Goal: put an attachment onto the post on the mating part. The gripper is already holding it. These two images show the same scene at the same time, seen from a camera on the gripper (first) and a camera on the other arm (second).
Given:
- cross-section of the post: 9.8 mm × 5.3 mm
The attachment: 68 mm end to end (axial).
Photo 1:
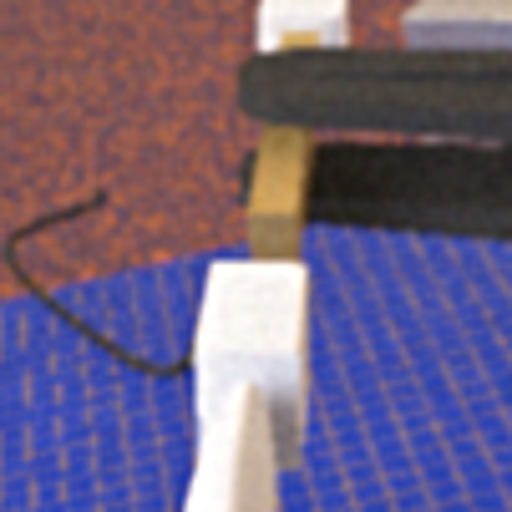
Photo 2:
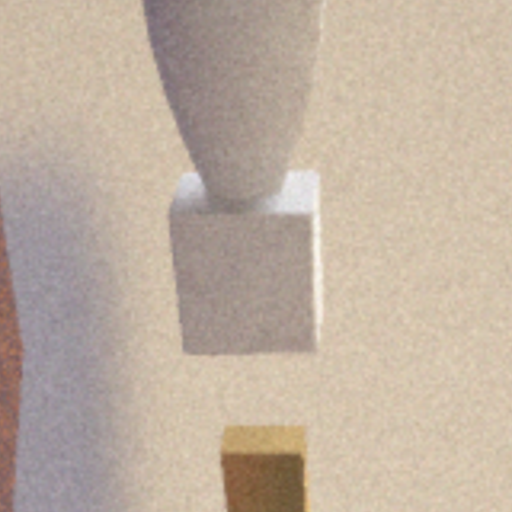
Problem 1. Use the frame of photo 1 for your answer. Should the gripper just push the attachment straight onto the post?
Yes. It's lined up and straight, so slide it straight on.
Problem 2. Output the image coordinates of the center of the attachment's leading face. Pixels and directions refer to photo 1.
(262, 321)
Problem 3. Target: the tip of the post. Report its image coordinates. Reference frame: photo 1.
(272, 250)
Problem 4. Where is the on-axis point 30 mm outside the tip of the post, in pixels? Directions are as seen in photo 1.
(251, 399)
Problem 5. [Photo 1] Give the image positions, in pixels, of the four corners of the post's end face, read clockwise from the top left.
(248, 212), (295, 213), (296, 287), (250, 286)
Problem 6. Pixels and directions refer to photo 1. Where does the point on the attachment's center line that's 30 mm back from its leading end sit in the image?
(238, 491)
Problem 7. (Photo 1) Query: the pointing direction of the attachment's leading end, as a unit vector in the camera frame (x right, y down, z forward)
[0.02, -0.60, 0.80]
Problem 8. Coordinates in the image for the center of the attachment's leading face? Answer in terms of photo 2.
(254, 330)
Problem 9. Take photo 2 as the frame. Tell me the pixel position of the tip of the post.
(263, 439)
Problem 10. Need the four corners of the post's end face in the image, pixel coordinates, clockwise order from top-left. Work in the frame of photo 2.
(225, 426), (305, 425), (302, 453), (219, 453)
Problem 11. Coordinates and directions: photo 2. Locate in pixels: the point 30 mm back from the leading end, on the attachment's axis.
(237, 73)
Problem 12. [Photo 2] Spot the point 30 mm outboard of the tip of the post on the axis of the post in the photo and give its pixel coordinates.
(245, 210)
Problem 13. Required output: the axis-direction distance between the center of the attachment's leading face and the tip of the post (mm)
15.2 mm
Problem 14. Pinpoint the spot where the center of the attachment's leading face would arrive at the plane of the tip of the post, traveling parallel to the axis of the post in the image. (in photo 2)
(263, 439)
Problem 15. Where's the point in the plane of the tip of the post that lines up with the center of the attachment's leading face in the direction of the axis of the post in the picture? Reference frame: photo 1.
(272, 250)
